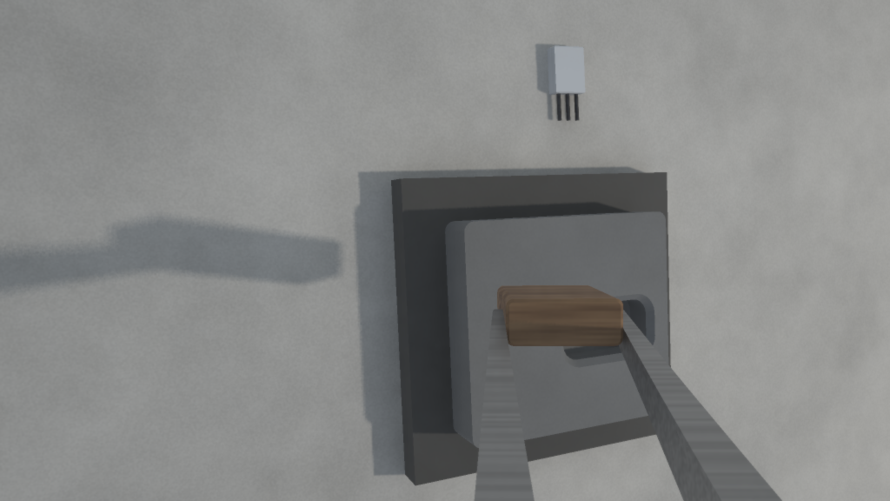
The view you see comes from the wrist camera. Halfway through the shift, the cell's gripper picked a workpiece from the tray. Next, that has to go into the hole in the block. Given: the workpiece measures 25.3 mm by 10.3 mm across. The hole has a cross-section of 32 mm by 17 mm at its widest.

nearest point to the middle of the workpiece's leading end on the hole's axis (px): (655, 341)
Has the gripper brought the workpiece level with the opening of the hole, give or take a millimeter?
no
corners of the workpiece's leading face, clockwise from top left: (499, 287), (590, 287), (590, 321), (499, 321)
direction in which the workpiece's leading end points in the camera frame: [0.02, -0.04, 1.00]
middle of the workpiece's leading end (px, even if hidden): (545, 304)
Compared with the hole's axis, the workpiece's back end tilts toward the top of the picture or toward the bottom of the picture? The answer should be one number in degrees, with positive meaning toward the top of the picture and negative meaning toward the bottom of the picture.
-5.3
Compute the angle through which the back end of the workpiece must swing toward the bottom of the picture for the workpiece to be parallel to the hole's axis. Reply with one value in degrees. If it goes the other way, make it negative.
-5.3
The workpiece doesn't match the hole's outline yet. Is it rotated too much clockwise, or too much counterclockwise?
It's rotated too much clockwise.
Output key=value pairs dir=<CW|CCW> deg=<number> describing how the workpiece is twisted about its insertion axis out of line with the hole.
dir=CW deg=2.5
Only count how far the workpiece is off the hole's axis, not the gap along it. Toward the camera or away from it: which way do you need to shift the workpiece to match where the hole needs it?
Away
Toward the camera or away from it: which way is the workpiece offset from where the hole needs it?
Toward
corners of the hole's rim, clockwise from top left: (565, 308), (649, 298), (650, 350), (567, 362)
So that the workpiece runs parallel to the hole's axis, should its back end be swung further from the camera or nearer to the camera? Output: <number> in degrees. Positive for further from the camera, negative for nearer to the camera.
23.2
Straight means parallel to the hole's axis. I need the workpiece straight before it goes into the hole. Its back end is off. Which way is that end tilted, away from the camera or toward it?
Toward the camera.
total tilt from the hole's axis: 23.8 degrees
